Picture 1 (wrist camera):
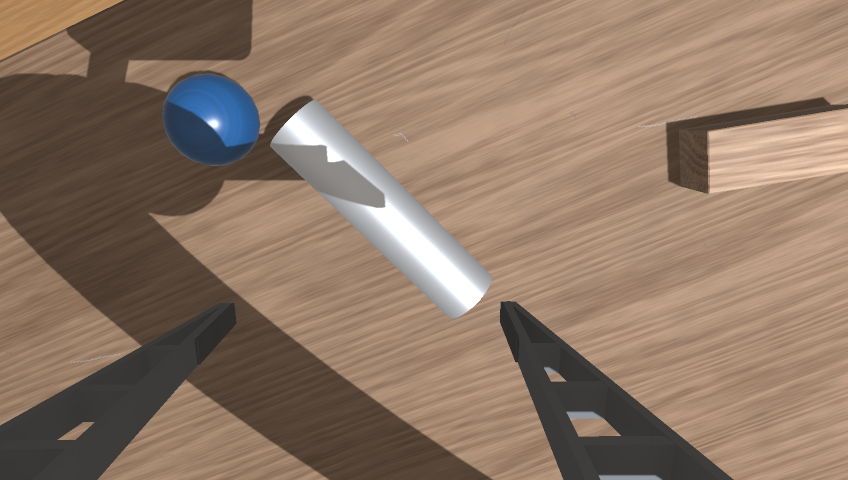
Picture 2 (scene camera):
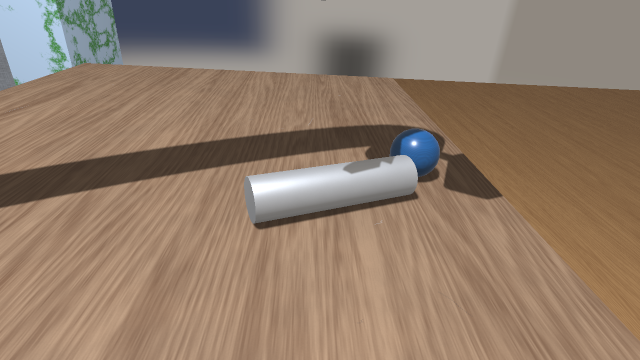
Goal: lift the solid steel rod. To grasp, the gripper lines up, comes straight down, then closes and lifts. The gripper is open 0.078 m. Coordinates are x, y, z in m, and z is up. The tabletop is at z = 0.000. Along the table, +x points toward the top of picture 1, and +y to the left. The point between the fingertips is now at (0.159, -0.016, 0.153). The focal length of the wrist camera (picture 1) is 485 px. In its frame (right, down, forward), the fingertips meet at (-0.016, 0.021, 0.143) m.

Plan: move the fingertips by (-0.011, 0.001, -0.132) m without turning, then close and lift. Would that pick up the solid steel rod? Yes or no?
No

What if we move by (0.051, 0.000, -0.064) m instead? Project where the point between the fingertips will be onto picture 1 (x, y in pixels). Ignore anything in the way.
(381, 130)

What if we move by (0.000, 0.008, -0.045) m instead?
(360, 267)
